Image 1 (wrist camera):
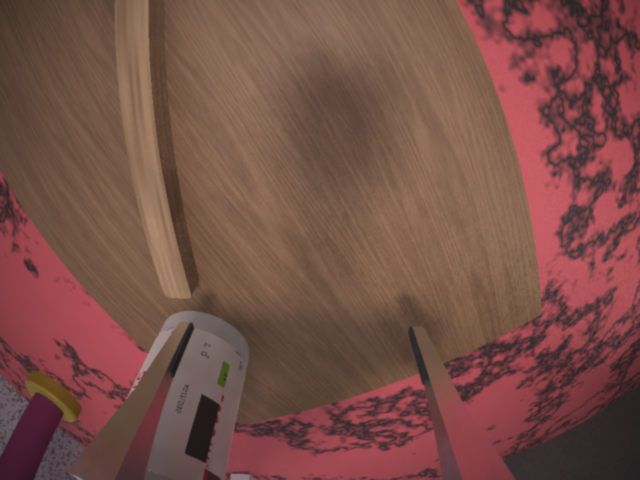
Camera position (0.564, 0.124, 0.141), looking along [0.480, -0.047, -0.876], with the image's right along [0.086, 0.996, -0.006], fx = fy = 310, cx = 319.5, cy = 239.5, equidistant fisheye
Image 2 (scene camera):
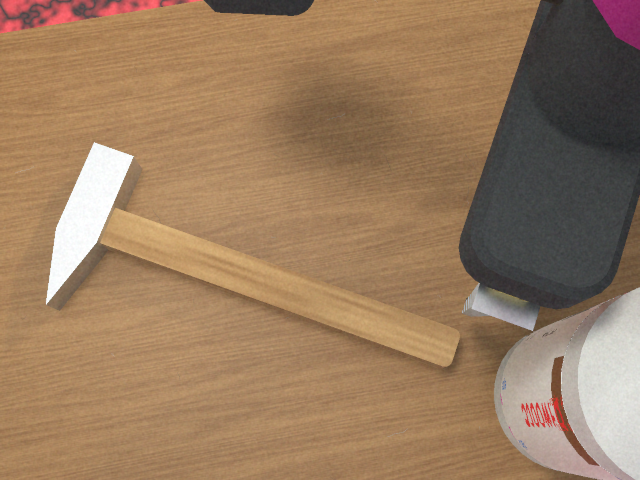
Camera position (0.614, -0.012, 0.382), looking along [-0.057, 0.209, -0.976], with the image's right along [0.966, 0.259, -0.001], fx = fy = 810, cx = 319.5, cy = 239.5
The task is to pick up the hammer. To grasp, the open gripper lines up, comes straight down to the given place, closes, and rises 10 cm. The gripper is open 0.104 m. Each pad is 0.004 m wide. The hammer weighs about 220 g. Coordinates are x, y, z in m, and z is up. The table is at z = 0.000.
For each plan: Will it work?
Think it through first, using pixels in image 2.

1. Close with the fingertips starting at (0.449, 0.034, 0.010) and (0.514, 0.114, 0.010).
Open fingertips: (8, 231) and (191, 109)
Their height above the table: 0.010 m
Way in: clear.
The fingers overlap it by 0.010 m from their tips.
They meet a corner or a slope.
That's too steep for friction to hold.
Answer: No
